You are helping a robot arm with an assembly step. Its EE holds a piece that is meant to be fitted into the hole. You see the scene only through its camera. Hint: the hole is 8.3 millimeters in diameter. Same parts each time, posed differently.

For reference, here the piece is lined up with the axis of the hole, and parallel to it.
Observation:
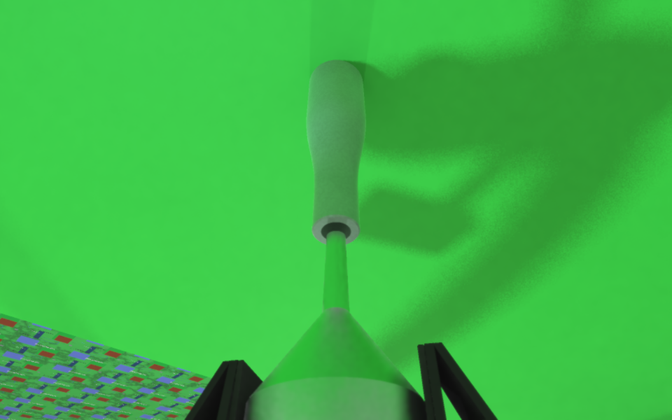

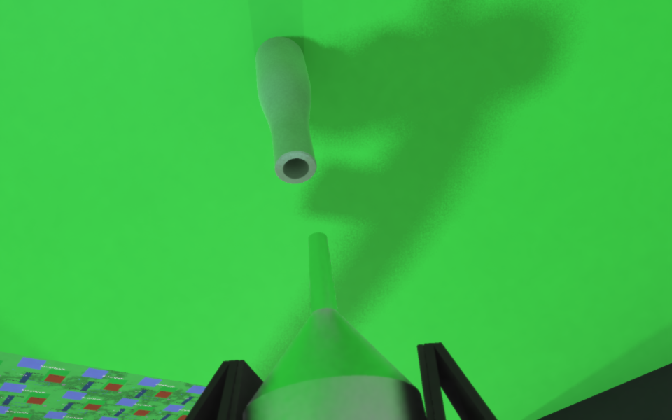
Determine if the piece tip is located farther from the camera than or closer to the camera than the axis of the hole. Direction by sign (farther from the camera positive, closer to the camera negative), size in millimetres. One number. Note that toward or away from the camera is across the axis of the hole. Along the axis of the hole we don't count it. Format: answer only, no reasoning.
2.1
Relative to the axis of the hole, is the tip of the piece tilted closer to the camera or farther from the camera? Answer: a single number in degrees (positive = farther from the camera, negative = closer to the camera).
-2
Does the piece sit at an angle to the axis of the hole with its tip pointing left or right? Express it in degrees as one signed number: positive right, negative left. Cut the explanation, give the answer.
4
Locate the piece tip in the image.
(317, 238)
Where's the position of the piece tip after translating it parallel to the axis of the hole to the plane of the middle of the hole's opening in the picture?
(306, 172)

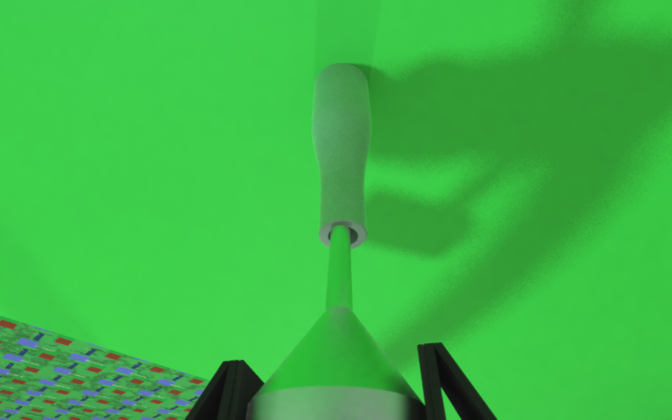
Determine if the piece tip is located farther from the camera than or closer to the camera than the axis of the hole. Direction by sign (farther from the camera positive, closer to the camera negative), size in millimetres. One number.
-2.7
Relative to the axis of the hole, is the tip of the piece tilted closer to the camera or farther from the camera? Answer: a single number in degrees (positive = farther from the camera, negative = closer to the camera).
-4
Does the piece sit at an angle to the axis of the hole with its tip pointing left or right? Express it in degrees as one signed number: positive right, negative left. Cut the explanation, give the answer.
1
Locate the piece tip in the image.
(340, 231)
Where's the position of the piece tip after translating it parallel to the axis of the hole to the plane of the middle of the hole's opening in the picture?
(340, 230)

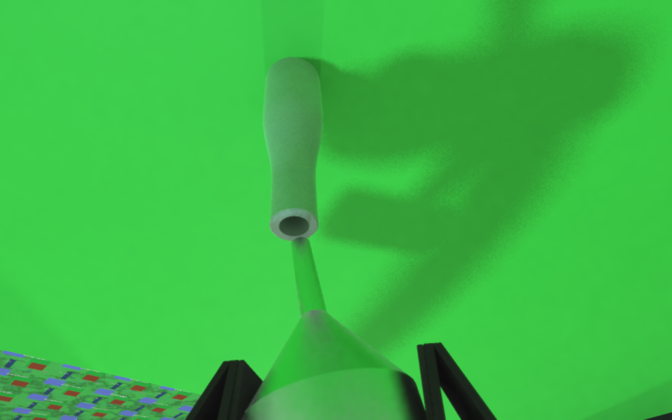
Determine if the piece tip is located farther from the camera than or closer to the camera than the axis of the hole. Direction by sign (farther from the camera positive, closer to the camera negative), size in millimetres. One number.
3.9
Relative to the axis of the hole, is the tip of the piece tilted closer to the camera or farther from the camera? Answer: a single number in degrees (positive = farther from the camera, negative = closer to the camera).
2
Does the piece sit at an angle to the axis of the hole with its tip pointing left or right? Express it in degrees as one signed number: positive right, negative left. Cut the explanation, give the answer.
-7
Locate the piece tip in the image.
(300, 243)
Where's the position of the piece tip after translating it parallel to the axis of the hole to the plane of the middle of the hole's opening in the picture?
(300, 235)

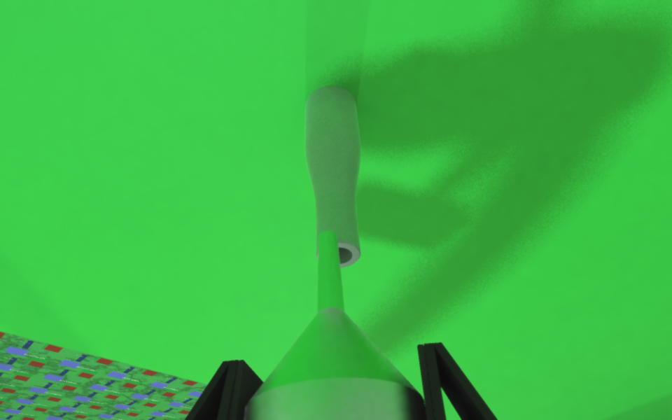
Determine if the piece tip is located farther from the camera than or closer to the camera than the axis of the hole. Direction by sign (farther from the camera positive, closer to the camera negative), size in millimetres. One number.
-11.7
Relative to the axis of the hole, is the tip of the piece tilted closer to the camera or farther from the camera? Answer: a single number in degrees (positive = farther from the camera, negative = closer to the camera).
0
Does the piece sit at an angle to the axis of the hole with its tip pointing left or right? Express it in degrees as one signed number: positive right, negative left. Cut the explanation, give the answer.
0
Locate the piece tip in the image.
(327, 236)
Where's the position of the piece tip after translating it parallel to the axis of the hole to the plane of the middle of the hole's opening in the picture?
(327, 231)

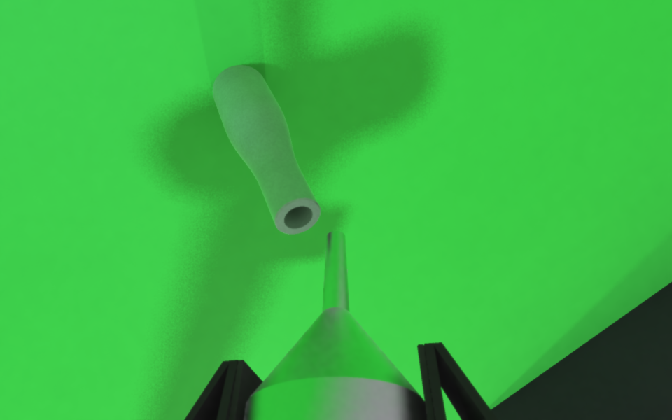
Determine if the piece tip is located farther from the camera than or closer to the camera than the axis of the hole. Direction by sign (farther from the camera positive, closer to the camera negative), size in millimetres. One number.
4.8
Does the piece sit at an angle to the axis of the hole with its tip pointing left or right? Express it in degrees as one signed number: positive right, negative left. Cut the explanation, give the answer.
21
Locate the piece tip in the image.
(336, 236)
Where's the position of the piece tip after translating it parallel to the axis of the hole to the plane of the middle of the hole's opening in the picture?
(325, 217)

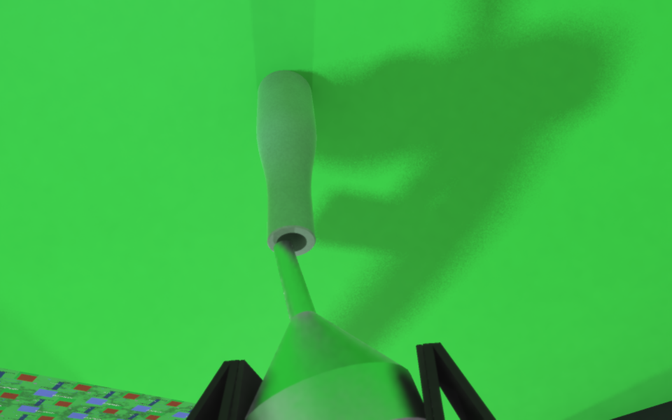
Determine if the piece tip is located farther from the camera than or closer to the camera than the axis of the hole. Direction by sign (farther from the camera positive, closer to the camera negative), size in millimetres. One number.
0.9
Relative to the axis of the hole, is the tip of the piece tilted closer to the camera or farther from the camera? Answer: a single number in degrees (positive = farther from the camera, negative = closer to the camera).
2
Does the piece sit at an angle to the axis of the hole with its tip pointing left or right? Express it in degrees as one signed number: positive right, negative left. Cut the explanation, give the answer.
-11
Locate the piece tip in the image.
(282, 247)
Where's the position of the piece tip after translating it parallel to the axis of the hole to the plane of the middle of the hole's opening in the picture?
(282, 245)

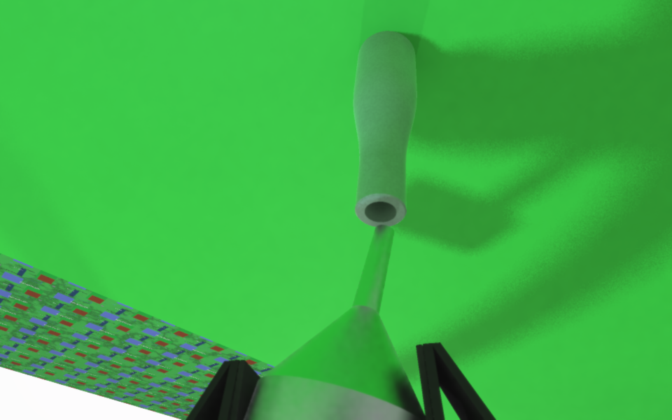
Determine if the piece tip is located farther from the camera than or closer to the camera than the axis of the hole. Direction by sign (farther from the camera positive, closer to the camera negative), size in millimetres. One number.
4.4
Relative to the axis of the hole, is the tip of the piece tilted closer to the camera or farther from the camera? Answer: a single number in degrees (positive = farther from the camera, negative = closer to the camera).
-3
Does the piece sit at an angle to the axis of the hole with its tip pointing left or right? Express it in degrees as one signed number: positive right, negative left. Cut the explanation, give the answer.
10
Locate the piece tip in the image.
(384, 230)
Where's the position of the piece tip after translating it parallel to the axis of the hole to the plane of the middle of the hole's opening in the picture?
(384, 223)
